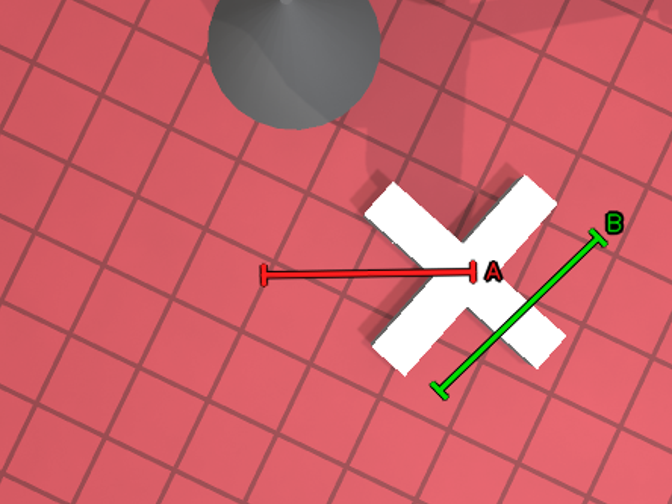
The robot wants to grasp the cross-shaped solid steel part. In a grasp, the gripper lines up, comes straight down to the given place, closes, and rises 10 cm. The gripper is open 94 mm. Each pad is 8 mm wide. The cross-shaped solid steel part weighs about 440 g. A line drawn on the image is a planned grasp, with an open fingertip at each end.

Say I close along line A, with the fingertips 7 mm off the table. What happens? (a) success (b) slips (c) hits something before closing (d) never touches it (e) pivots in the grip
c
